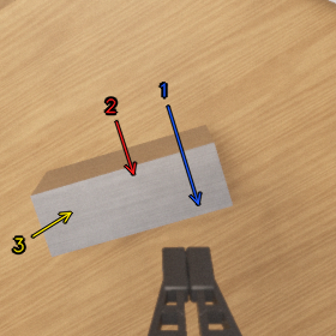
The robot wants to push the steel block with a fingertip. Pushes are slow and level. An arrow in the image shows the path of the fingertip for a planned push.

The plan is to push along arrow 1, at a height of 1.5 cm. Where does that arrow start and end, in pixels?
From [168, 106] to [198, 203]

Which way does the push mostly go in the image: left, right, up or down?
down

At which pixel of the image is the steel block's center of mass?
[132, 187]

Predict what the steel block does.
It slides, and turns clockwise by about 45° (seen from above).
